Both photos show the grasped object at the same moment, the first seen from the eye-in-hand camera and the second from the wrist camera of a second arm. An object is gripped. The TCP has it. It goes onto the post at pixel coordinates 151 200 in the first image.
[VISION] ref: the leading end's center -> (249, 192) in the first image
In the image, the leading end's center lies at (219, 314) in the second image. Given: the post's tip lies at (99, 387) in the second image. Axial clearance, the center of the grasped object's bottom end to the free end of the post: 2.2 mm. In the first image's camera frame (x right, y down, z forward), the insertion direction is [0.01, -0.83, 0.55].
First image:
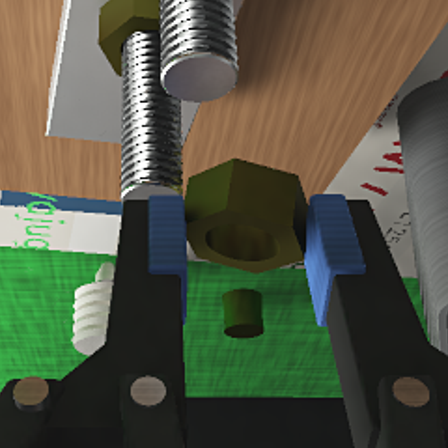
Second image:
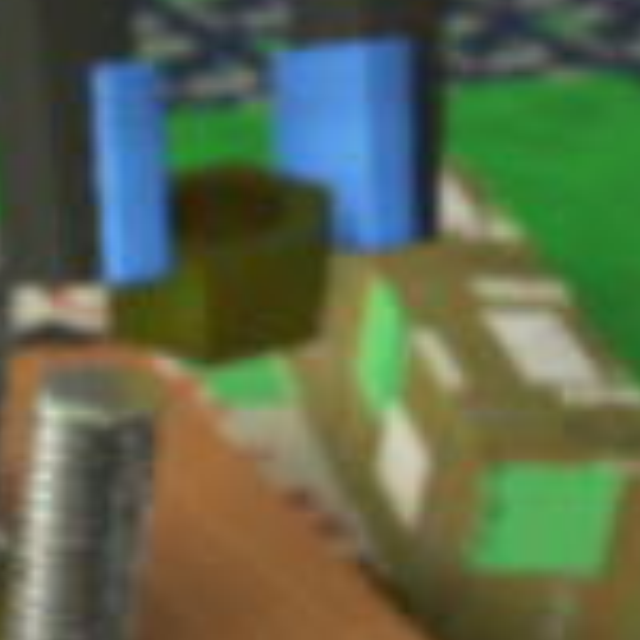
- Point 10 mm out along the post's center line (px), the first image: (152, 249)
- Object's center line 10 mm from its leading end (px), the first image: (242, 242)
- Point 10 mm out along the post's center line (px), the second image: (113, 278)
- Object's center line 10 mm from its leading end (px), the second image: (218, 212)
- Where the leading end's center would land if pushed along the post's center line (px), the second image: (216, 337)
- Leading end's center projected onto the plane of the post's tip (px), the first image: (248, 182)
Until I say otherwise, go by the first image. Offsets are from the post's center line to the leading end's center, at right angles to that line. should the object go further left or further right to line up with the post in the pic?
further left
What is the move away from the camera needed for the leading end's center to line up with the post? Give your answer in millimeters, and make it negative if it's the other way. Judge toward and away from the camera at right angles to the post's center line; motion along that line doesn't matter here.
5.2
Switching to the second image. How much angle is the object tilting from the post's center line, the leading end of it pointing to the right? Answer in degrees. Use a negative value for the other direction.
9
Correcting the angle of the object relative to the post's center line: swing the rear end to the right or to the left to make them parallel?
Right
